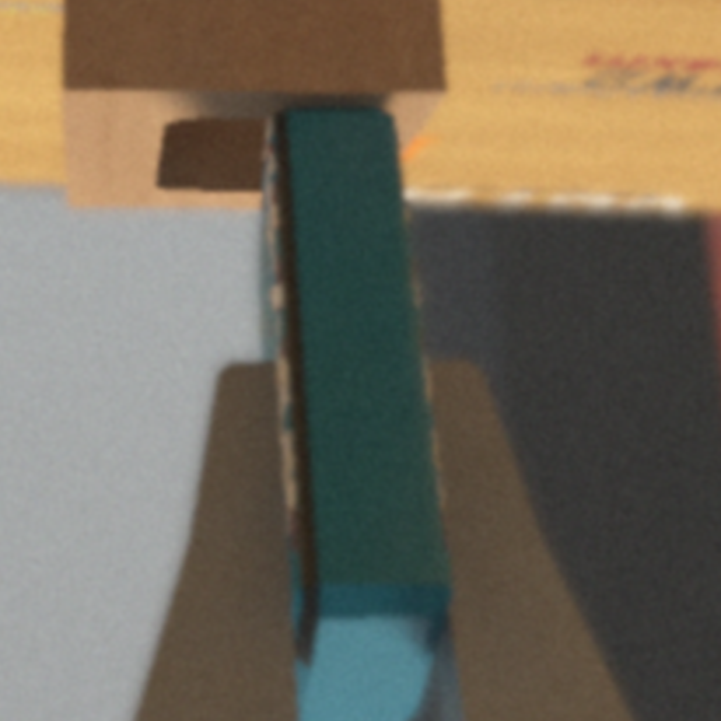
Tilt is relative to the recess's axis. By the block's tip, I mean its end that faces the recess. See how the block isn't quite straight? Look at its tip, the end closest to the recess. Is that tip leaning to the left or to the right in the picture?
Left
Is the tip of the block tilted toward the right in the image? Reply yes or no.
no
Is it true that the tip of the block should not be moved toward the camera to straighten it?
No
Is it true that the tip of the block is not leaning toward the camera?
Yes
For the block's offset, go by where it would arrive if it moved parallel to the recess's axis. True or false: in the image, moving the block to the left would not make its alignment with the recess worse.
True
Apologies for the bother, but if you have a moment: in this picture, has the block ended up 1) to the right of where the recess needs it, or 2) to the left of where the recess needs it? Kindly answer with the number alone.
1
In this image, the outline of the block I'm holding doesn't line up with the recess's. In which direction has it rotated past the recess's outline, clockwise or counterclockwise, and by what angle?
Counterclockwise, 2°.
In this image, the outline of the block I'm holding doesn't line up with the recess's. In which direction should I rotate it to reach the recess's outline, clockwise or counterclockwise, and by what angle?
Clockwise, 2°.
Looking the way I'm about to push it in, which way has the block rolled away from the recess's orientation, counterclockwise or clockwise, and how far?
Counterclockwise, 2°.
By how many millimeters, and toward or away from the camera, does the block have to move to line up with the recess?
5 mm away from the camera.
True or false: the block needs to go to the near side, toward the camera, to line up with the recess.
False
